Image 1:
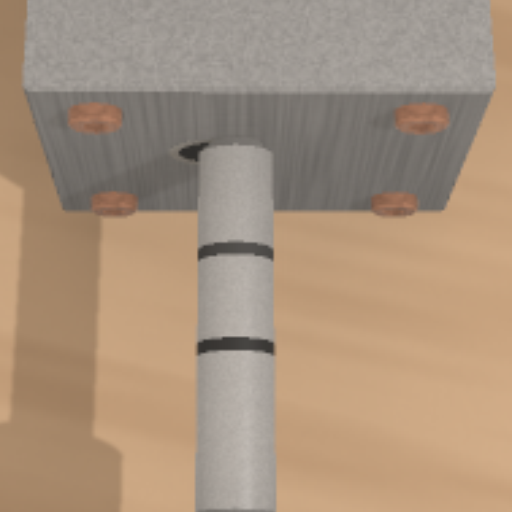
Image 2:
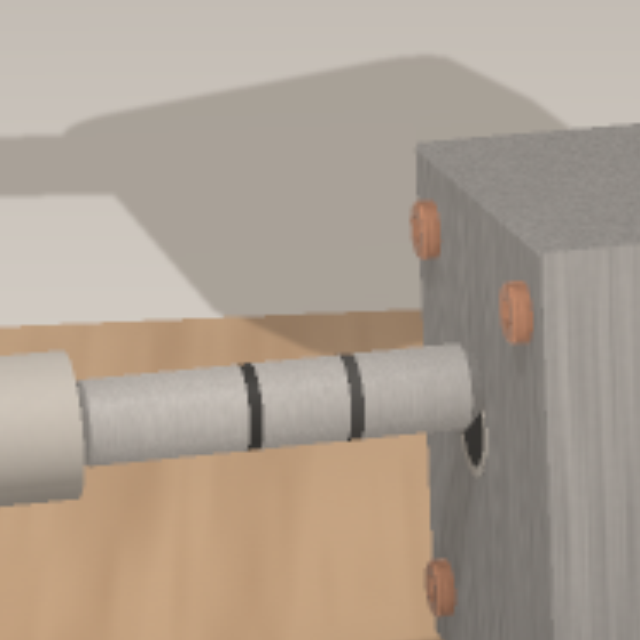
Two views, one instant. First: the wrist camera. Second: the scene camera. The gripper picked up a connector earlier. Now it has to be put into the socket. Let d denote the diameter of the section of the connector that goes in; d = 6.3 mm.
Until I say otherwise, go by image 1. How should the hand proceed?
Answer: Move the connector 1.6 mm left and 3.3 mm away from the camera. Then push it straight in.
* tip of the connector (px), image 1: [235, 144]
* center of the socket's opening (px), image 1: [216, 152]
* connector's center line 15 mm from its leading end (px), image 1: [235, 325]
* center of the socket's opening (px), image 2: [472, 421]
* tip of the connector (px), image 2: [474, 384]
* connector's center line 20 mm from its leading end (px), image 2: [207, 411]
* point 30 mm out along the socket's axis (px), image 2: [71, 462]
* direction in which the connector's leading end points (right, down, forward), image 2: [0.96, -0.11, 0.26]
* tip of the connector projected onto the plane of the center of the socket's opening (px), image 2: [476, 384]
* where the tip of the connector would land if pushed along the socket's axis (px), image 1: [235, 142]
